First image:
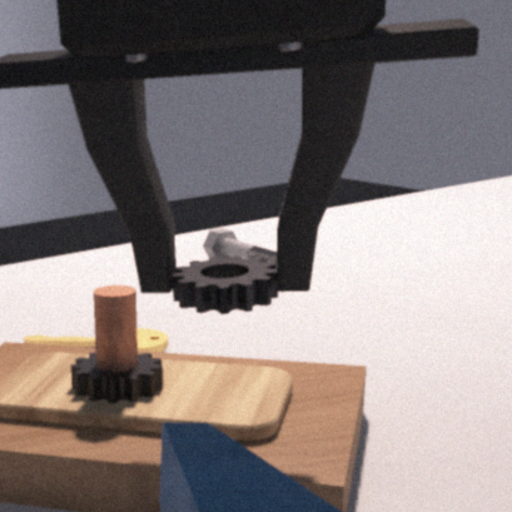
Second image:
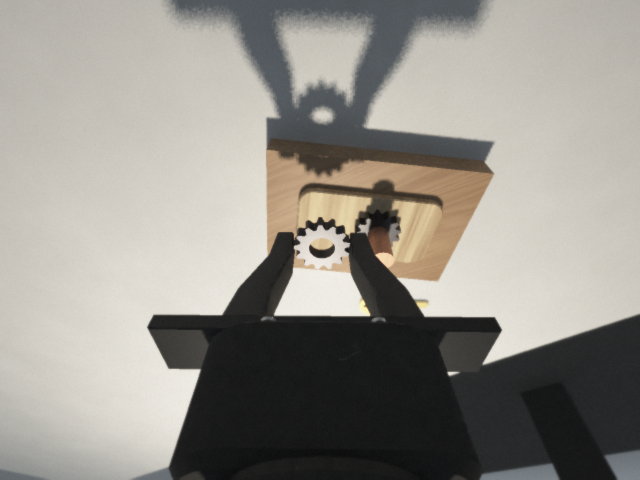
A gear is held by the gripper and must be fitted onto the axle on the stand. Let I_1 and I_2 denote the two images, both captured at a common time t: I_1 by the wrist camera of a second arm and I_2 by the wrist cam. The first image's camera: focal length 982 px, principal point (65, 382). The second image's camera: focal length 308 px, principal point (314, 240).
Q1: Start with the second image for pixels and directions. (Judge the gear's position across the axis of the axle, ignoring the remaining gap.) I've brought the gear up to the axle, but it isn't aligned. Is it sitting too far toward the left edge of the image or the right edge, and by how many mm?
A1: The left edge, 30 mm
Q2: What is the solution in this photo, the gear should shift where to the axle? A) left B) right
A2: B
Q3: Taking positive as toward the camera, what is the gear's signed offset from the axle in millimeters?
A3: +21 mm
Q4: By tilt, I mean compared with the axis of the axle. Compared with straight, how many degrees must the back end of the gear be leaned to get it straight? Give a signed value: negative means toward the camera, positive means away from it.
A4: +3.1°
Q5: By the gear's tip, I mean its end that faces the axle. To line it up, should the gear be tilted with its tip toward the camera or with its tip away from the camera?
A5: Tilt it 3.1° with its tip toward the camera.
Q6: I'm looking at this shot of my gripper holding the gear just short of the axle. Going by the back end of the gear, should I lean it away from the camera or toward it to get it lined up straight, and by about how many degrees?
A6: Away from the camera, 3.1°
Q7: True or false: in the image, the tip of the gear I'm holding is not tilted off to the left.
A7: False
